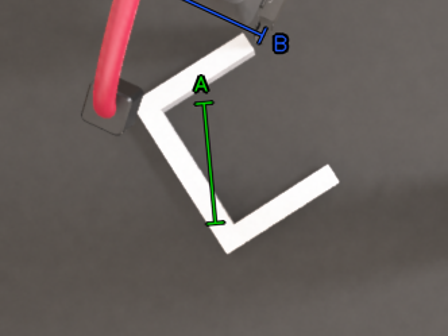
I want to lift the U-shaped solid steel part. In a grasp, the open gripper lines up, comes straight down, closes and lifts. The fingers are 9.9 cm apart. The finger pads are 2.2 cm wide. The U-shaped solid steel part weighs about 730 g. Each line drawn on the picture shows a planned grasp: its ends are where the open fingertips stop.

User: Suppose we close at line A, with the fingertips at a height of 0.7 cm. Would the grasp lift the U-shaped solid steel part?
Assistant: No.
